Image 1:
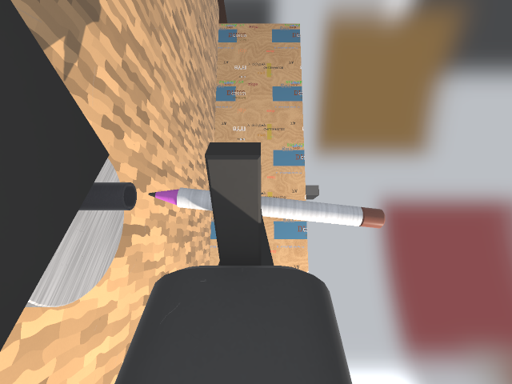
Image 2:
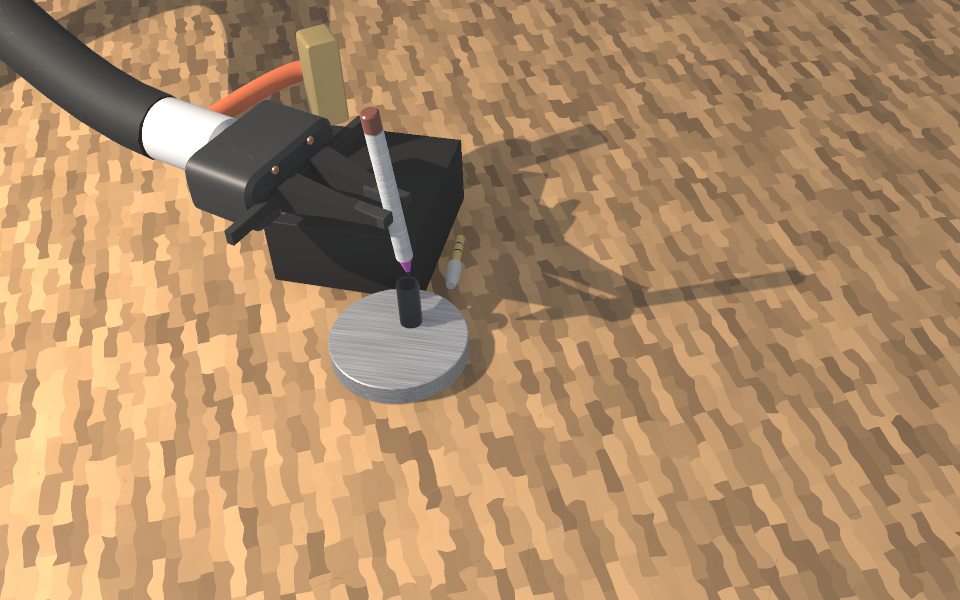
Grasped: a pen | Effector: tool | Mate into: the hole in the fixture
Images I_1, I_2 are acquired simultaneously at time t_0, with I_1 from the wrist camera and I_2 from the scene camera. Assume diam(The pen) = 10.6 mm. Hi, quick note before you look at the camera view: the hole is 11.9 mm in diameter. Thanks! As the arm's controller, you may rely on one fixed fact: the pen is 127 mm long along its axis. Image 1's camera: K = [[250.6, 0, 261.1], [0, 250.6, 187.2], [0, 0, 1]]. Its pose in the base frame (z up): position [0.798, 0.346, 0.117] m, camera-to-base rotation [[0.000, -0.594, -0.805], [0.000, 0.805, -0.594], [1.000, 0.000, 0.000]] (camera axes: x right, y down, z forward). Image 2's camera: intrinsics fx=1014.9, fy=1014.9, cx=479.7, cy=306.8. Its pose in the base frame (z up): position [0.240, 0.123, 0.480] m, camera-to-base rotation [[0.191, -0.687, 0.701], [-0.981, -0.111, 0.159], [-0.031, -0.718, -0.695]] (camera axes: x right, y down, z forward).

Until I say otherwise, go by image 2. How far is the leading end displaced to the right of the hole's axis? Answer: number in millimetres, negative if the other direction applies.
1.7
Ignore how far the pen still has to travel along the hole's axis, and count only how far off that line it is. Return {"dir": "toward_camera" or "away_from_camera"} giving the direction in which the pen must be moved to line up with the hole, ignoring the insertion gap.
{"dir": "away_from_camera"}
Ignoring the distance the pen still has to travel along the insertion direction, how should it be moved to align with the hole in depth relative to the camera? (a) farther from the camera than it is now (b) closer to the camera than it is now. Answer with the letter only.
a
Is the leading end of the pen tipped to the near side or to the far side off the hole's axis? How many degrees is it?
far side, 4°
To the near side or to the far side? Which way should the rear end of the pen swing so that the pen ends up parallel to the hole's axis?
far side
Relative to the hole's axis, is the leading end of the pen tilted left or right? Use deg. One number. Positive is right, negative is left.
5
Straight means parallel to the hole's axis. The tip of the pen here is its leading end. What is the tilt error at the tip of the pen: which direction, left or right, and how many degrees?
Right, 5°
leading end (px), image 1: (148, 194)
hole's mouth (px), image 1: (129, 196)
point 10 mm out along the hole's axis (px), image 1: (149, 196)
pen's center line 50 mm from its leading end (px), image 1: (242, 204)
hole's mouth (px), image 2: (407, 284)
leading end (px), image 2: (408, 274)
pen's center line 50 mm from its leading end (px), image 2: (394, 216)
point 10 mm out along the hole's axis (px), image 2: (406, 272)
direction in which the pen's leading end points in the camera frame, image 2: [0.12, 0.66, 0.74]
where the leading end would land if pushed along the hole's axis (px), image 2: (410, 285)
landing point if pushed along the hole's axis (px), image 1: (131, 194)
